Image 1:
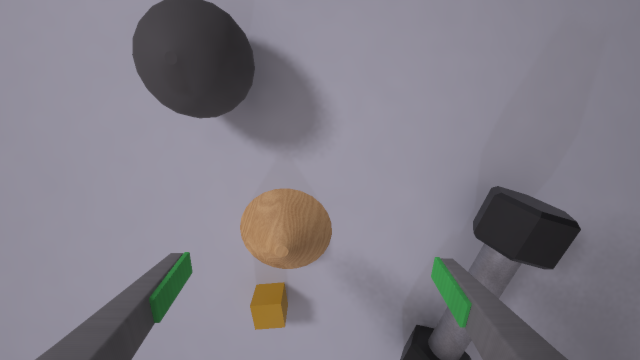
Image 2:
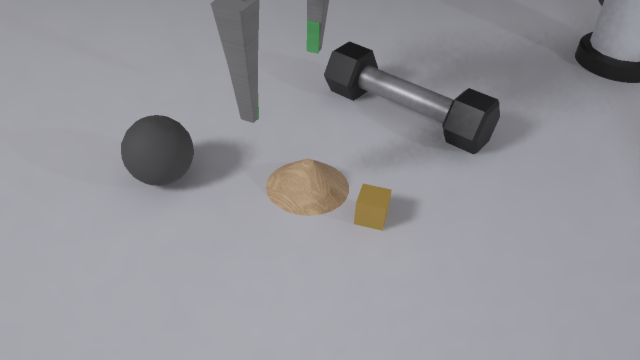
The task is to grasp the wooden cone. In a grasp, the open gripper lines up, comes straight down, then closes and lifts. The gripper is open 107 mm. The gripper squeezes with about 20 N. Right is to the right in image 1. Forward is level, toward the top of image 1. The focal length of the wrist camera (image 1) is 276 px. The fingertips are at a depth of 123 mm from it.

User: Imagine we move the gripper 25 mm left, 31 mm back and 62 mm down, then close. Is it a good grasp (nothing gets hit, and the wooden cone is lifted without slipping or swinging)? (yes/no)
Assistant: no

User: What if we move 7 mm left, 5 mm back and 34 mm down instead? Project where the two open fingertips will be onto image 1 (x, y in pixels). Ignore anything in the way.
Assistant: (206, 231) and (395, 235)

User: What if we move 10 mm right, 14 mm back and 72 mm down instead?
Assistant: (252, 215) and (403, 218)

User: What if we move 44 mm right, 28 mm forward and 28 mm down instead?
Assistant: (293, 180) and (503, 185)

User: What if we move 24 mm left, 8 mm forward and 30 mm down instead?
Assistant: (168, 214) and (367, 219)

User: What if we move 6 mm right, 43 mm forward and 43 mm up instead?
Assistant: (109, 223) and (546, 233)

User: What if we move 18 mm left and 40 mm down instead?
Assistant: (189, 219) and (374, 223)

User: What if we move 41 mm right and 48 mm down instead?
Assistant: (293, 212) and (468, 216)
